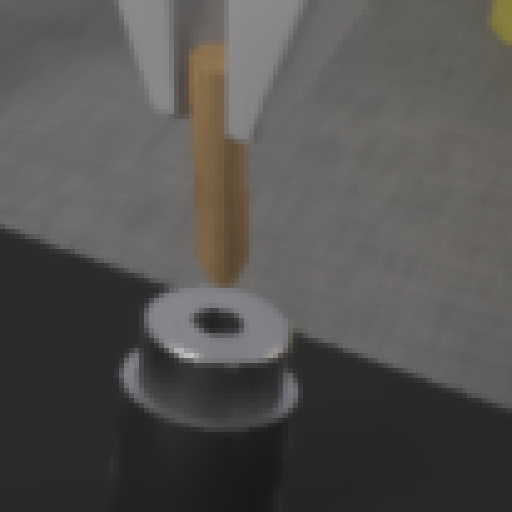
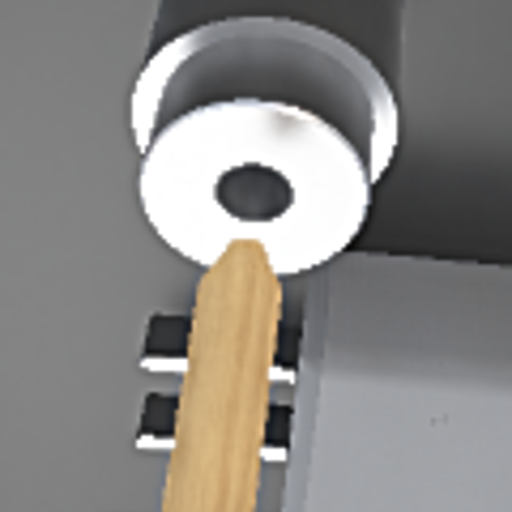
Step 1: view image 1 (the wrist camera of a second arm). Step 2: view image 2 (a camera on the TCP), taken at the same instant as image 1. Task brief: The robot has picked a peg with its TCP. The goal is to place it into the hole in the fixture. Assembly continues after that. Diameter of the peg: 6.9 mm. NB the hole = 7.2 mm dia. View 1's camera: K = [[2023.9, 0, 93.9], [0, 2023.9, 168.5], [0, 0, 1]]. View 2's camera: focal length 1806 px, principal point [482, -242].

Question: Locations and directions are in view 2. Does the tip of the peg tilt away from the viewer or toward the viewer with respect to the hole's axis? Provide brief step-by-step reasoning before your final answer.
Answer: If it were straight, the peg would be seen about 45° from end-on
It's seen about 58° from end-on
Its back end leans 58 - 45 = 13° away from the viewer, so its tip points toward the viewer
=> Toward
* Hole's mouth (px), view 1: [218, 322]
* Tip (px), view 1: [224, 280]
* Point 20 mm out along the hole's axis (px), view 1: [235, 191]
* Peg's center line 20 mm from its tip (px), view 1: [219, 159]
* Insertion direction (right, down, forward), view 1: [-0.09, 0.90, 0.44]
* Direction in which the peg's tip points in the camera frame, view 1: [0.07, 0.81, 0.58]
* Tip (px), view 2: [246, 247]
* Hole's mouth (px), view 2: [254, 193]
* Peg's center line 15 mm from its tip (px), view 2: [222, 413]
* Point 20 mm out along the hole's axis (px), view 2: [225, 372]
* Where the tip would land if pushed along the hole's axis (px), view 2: [254, 193]
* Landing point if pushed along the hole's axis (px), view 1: [218, 322]

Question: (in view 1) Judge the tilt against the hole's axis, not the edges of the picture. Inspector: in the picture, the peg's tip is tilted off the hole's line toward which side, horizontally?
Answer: Right

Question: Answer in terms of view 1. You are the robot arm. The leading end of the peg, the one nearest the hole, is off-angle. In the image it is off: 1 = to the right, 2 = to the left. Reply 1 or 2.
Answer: 1
